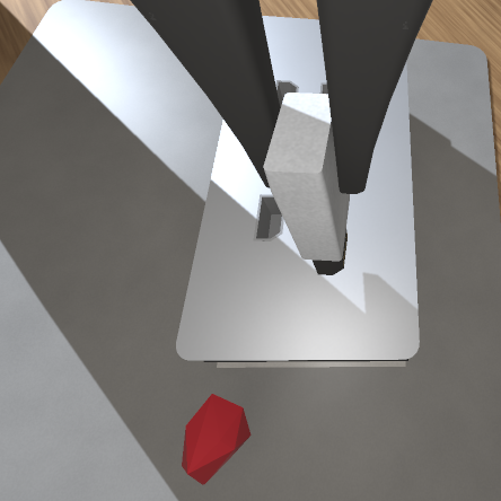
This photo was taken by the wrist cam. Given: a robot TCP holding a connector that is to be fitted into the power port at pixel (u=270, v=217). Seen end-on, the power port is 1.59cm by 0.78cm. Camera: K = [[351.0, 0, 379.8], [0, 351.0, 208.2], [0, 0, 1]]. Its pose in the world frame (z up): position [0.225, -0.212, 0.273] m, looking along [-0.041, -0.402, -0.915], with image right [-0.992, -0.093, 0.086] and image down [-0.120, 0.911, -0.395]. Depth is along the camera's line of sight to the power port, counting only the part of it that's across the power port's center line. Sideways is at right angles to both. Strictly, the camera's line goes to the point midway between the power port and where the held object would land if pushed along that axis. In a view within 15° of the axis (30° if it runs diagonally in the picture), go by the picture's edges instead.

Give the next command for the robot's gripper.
Swing the connector's upper end 9° toward the viewer, pivoting on its bottom. Twist it 4° anticlockwise, as seen from its upper end. Move the connector 15.3 mm to the left and 23.4 mm away from the viewer. Then guide it straight in.
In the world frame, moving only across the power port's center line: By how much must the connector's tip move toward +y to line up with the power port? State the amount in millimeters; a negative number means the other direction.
-13.0
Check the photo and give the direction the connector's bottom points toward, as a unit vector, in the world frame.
[-0.10, 0.13, -0.99]
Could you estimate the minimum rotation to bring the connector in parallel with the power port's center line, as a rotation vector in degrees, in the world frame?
[-8, -5, 0]
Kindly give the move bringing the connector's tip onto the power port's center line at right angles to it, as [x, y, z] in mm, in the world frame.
[24.8, -13.0, 0.0]
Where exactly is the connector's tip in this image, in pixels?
(333, 251)
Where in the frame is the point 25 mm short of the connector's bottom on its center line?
(322, 209)
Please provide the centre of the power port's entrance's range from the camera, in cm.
13.0 cm
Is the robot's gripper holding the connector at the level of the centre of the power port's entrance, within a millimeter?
No
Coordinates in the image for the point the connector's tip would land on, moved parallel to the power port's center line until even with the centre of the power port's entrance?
(335, 261)
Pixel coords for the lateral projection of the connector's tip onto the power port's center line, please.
(263, 204)
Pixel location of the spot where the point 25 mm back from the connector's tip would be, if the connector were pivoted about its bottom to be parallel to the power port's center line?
(330, 222)
